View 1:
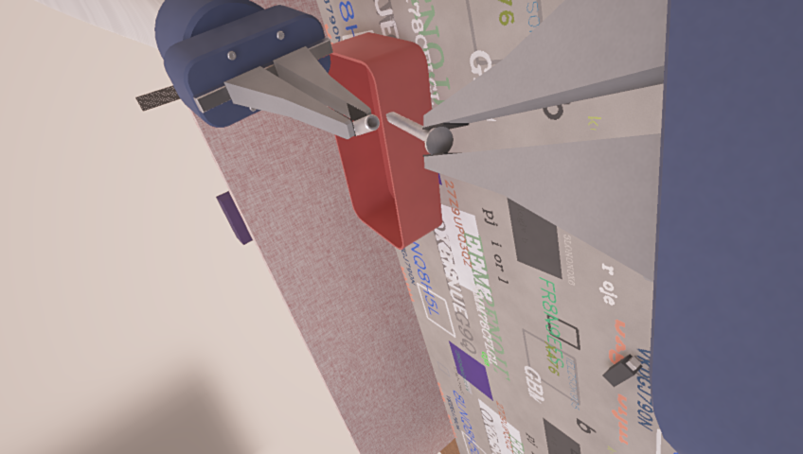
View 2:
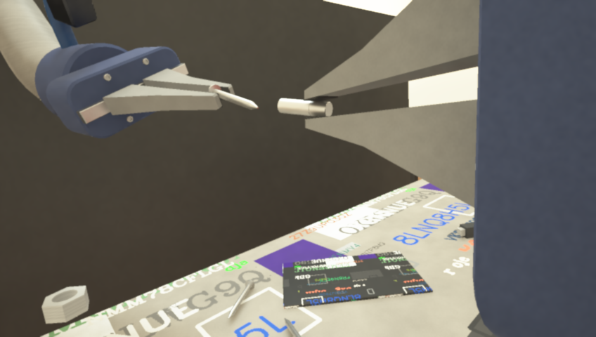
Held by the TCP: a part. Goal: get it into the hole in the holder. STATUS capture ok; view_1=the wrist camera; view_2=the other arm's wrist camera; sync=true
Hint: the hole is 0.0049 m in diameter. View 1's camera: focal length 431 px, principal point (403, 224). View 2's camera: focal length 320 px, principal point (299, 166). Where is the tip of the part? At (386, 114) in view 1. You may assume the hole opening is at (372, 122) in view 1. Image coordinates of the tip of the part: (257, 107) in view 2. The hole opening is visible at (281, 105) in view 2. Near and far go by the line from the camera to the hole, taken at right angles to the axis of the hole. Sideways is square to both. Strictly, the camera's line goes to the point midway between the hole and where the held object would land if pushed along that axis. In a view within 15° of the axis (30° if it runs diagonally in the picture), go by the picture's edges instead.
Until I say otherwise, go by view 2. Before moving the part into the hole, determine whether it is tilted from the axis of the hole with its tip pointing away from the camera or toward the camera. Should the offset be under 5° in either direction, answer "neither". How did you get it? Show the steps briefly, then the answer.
Tip at (257, 107)
50 mm back along its center line: (216, 92)
If it were straight, that would be at (197, 101)
The difference has a component of 16.3 px away from the camera
At about 1.27 px/mm, that's 16.3 / 1.27 = 12.8 mm
Its back end leans asin(12.8 / 50) = 15° that way, so its tip points toward the camera
Answer: toward

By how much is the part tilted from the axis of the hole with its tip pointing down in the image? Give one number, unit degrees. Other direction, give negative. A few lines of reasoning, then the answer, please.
Tip at (257, 107)
50 mm back along its center line: (216, 92)
If it were straight, that would be at (197, 101)
The difference has a component of 11.0 px up in the image
At about 1.61 px/mm, that's 11.0 / 1.61 = 6.8 mm
Its back end leans asin(6.8 / 50) = 8° that way, so its tip points down in the image
Answer: +8

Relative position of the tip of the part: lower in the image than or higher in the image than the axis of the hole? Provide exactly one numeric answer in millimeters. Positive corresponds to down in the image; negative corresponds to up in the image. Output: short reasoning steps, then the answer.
Tip at (257, 107), hole at (281, 105)
Gap along the axis ≈ 15.2 mm
Pushed straight in, it lands at (280, 109)
Its miss has a component of 4.4 px down in the image
Scale that way ≈ 1.99 px/mm
Offset = 4.4 / 1.99 = 2.2 mm
Answer: +2.2
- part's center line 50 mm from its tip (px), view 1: (437, 140)
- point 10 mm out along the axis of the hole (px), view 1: (379, 119)
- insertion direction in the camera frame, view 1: [-0.38, -0.11, 0.92]
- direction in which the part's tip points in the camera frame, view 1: [-0.37, -0.39, 0.84]
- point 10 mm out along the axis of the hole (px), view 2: (266, 104)
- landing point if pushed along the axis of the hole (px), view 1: (375, 118)
